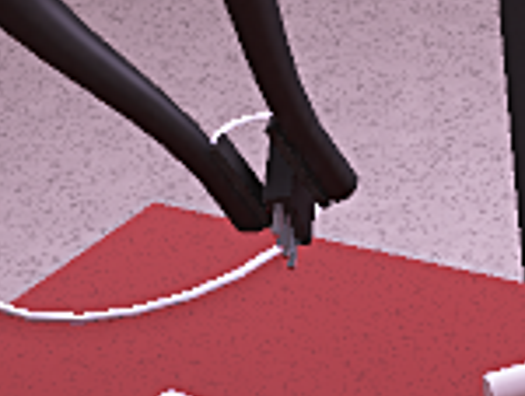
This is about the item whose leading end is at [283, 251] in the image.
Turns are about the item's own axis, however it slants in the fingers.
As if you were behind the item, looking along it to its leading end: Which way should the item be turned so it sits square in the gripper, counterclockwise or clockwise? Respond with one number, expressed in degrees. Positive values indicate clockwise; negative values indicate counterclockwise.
+22

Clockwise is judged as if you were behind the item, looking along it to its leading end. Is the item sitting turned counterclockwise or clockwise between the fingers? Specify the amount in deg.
22° counterclockwise

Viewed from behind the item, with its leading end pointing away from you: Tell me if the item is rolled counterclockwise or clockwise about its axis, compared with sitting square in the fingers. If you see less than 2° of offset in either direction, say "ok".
counterclockwise

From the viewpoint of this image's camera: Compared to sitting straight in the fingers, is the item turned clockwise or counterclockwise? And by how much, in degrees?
22° clockwise
